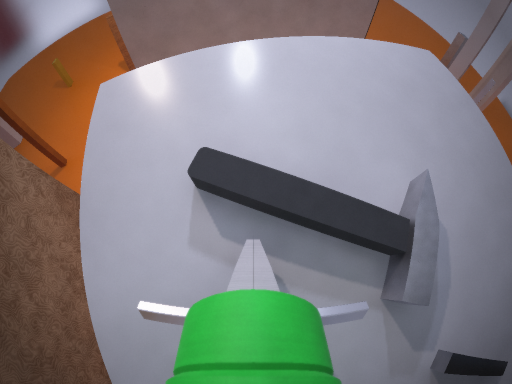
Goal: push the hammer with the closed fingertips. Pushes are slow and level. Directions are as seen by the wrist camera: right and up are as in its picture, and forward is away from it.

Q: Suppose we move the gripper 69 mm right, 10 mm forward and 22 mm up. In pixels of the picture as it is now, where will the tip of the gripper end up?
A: [341, 211]

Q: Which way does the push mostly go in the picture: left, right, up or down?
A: right

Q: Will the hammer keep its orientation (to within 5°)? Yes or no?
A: No

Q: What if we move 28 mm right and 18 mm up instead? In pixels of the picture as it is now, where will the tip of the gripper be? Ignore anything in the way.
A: [293, 219]
